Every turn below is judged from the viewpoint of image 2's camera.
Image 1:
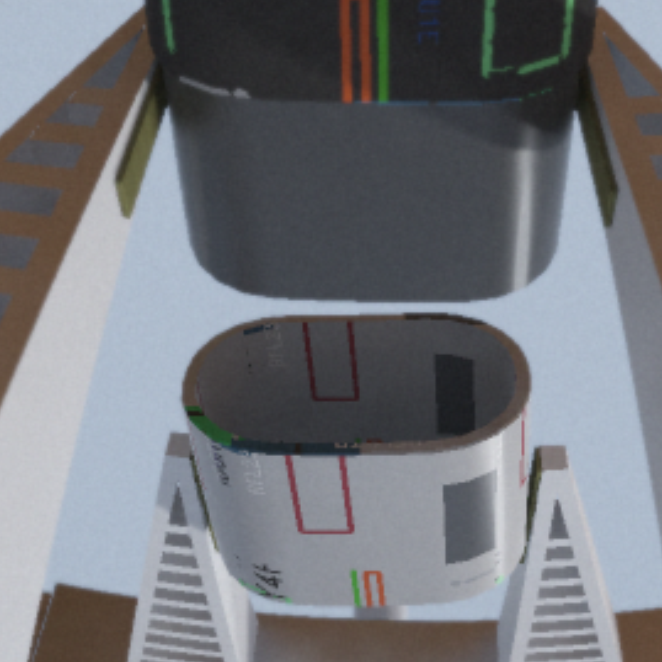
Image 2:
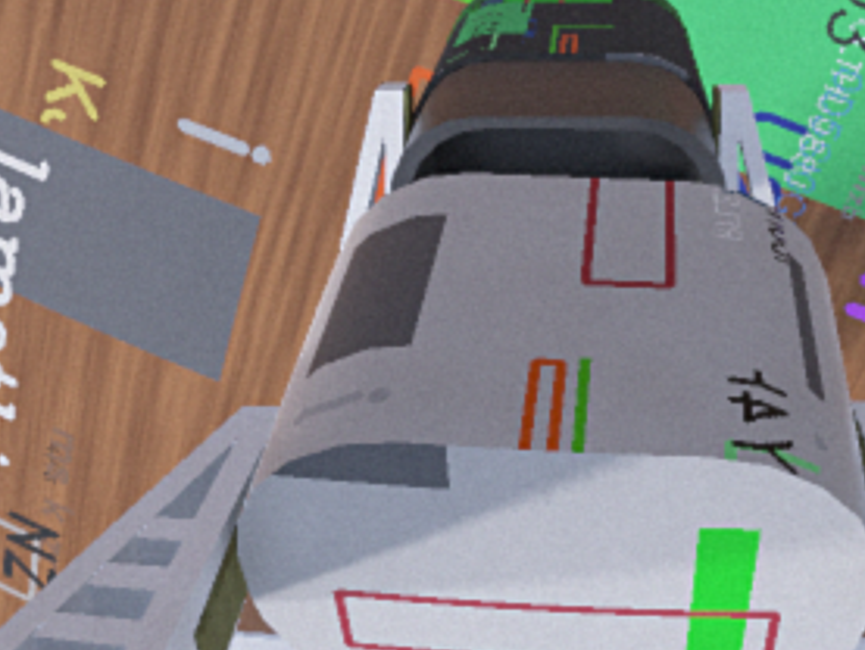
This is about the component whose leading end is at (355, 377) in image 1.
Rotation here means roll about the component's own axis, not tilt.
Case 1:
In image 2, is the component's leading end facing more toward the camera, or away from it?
away
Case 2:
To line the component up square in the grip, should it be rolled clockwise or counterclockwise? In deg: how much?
2° counterclockwise
